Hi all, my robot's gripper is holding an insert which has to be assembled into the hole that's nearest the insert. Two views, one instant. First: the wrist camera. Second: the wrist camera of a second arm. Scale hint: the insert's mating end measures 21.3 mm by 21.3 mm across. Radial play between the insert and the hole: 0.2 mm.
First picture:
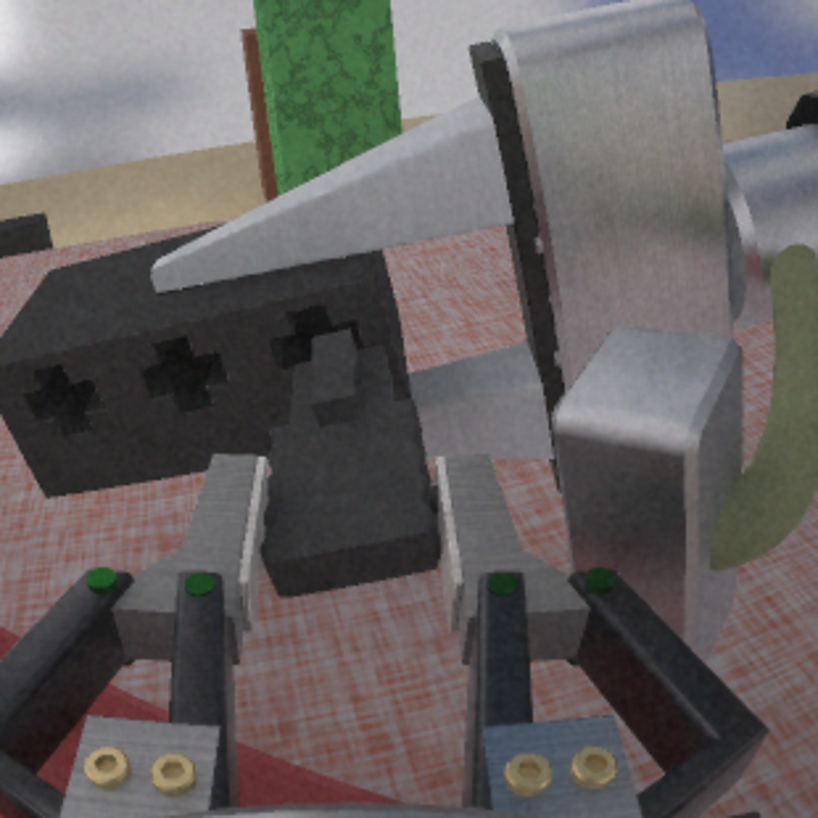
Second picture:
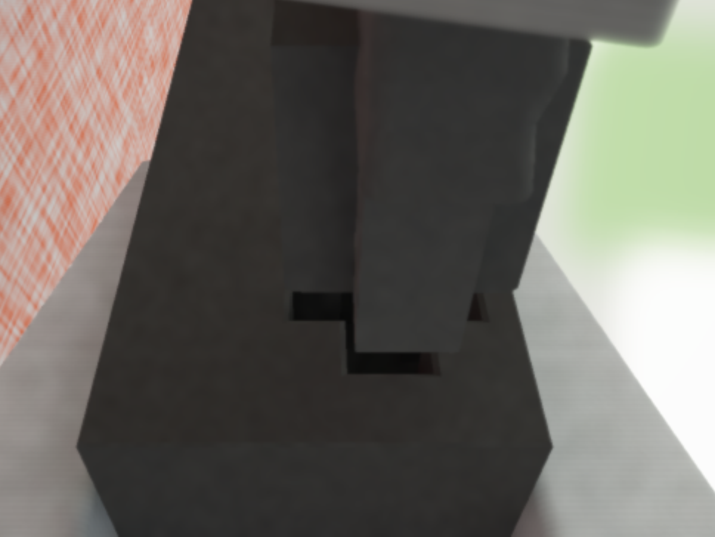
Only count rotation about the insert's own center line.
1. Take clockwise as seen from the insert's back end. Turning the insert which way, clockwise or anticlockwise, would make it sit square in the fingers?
Clockwise
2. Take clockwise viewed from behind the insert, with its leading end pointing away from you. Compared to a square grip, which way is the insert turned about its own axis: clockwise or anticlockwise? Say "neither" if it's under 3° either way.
Anticlockwise
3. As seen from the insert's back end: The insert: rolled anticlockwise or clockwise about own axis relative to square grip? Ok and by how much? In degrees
14° anticlockwise
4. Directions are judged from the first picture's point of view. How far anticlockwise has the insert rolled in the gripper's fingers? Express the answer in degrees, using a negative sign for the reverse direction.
+14
